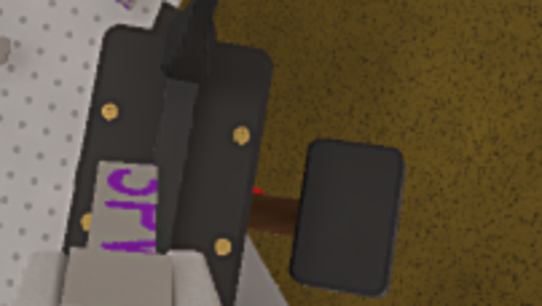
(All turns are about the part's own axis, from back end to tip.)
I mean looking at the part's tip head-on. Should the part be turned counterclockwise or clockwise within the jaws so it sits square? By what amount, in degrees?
4.0 degrees clockwise
